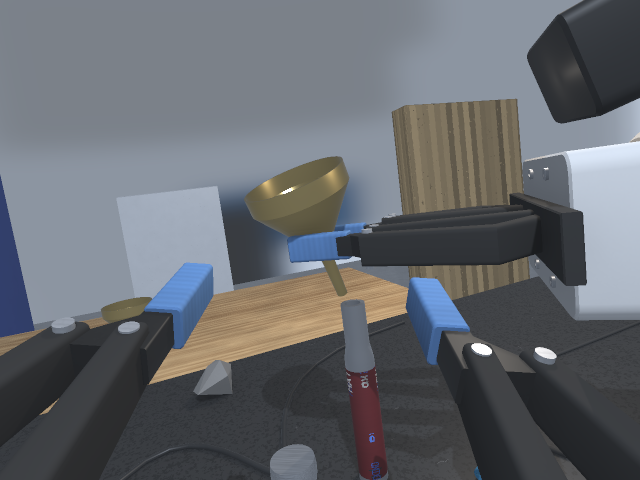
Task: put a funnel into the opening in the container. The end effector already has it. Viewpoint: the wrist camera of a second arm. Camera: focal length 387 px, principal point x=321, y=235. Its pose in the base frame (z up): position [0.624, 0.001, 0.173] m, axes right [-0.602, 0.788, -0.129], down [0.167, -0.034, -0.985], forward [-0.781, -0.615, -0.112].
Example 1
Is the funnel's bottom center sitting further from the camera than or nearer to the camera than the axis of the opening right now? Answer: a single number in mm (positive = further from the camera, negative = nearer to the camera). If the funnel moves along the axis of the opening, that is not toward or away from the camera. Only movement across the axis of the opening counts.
+3
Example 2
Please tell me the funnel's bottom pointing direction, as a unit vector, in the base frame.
[-0.35, 0.05, -0.94]
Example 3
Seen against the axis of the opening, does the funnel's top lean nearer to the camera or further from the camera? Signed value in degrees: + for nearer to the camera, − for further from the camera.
+15
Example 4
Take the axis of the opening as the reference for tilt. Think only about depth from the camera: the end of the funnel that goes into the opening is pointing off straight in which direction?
Away from the camera
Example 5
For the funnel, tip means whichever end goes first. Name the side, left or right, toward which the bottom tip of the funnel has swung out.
right
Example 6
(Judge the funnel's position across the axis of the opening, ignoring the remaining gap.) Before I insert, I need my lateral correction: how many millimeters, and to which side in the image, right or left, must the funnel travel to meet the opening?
5 mm, right
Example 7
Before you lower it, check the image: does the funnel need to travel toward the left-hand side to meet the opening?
No
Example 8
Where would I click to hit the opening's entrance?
x=352, y=302
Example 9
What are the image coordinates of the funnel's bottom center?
x=342, y=293
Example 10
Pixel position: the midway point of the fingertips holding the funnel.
x=304, y=243
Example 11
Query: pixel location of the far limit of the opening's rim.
x=352, y=300
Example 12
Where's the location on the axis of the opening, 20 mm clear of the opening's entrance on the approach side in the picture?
x=348, y=269
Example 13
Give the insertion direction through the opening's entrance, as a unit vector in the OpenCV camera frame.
[0.13, 0.99, 0.11]
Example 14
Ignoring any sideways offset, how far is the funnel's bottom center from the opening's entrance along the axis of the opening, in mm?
5 mm
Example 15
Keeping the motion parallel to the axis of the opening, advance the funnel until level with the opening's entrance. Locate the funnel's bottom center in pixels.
x=343, y=302
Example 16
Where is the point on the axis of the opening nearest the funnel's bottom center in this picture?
x=351, y=293
